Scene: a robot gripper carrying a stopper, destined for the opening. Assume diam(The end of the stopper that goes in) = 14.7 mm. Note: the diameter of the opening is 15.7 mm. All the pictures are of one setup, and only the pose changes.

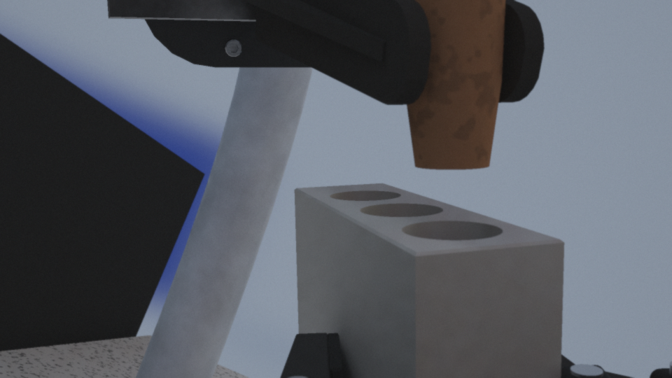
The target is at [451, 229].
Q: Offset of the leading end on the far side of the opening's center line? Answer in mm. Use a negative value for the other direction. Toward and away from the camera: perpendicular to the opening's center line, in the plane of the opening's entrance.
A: 0.0
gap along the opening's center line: 10.1 mm

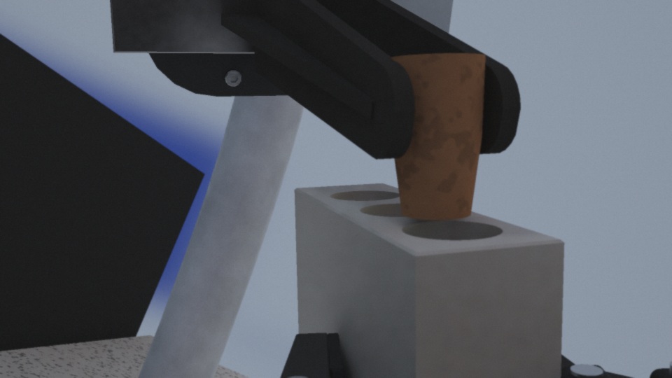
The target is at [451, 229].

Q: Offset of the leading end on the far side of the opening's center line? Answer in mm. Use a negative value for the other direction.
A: 6.0
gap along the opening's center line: 1.5 mm

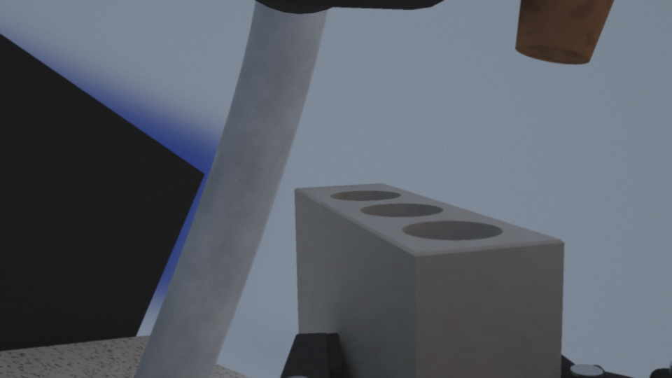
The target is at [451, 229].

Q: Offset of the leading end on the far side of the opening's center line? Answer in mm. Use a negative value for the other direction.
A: 6.6
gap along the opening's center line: 27.0 mm

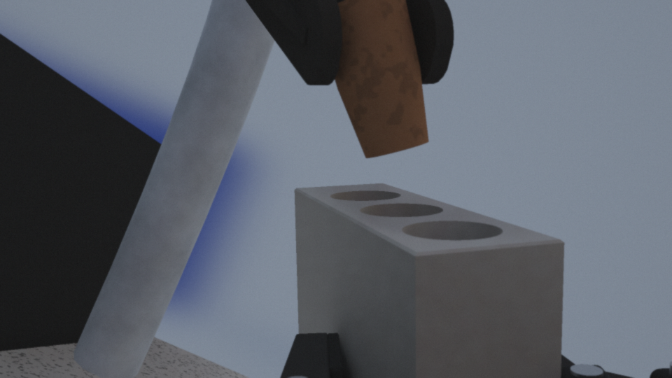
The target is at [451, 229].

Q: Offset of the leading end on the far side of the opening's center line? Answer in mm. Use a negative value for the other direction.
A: 11.8
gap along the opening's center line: 11.9 mm

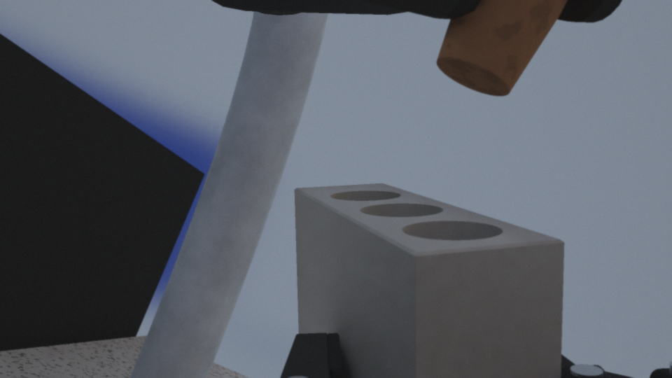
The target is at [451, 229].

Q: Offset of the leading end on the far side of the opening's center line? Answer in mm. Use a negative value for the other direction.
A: -5.4
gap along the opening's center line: 23.5 mm

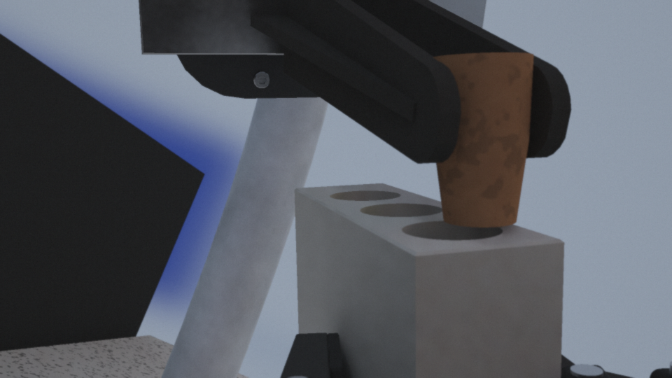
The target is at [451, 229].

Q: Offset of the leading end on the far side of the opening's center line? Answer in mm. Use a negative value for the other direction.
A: 2.6
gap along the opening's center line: 1.1 mm

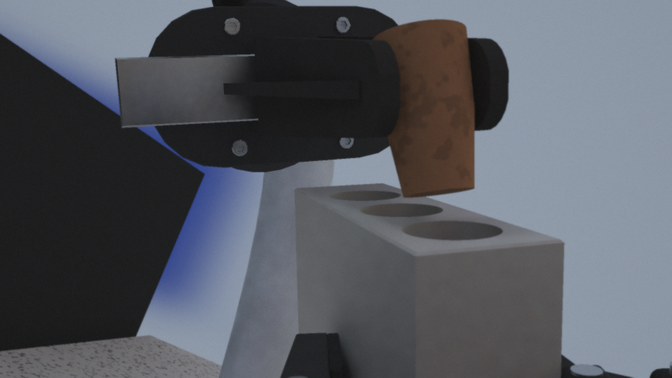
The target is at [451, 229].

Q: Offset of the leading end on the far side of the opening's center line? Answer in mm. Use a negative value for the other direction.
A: 1.9
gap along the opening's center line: 5.6 mm
